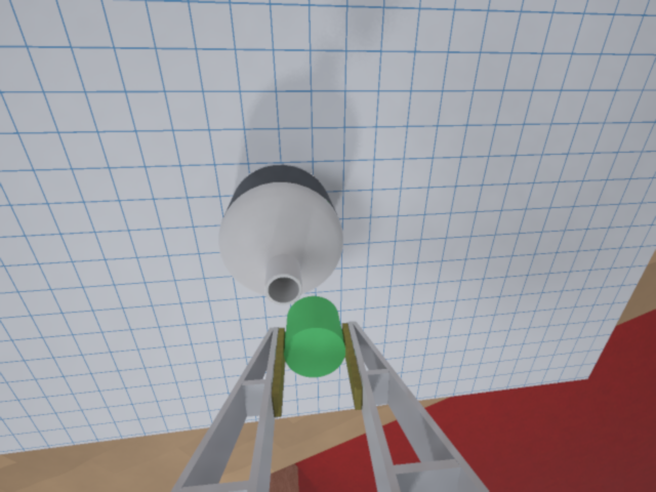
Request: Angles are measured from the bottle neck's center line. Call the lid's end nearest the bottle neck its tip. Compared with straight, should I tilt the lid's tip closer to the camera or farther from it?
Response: Closer to the camera.
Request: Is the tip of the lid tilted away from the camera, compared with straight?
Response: Yes
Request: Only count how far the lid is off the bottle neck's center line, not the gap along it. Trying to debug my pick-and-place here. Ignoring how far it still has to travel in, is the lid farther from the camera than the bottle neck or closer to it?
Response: Farther
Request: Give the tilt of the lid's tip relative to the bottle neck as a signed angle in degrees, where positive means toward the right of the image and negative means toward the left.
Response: +3°
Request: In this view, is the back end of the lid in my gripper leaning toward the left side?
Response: Yes
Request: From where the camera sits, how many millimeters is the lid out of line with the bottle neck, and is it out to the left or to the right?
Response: 9.9 mm, to the right
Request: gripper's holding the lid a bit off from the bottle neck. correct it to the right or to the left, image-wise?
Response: to the left
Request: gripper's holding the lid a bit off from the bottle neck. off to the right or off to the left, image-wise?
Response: to the right
